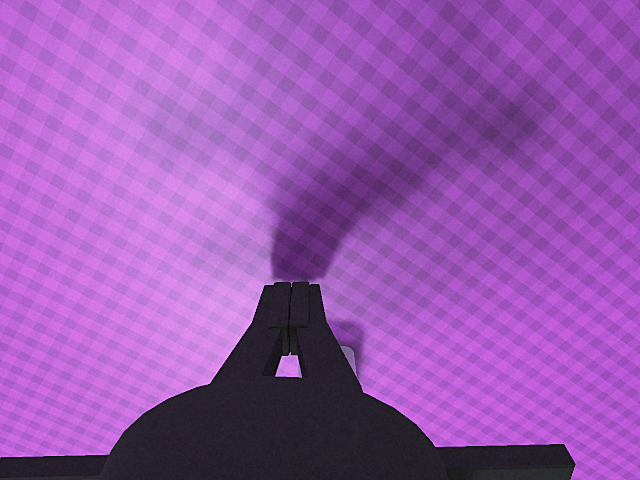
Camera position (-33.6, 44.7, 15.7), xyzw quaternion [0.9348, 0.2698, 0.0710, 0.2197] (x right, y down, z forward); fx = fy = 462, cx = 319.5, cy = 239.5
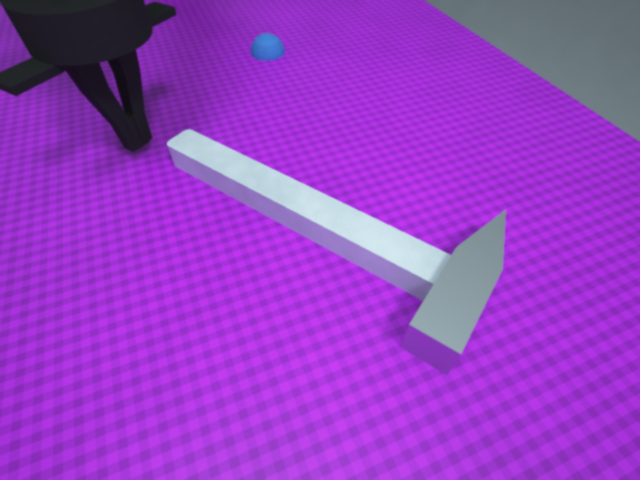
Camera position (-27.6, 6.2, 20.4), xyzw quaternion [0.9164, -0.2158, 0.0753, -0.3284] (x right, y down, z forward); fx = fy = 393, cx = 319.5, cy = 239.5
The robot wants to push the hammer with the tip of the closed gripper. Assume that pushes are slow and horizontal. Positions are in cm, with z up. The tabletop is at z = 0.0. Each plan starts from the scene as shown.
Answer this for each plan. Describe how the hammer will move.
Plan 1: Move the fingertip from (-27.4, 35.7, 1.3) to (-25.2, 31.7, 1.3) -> It slides along with almost no turn.
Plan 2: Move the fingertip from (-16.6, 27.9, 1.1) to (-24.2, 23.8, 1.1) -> It slides, and turns counterclockwise by about 25° (seen from above).
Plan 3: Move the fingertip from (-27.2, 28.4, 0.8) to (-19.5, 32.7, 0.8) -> It slides, and turns clockwise by about 25° (seen from above).
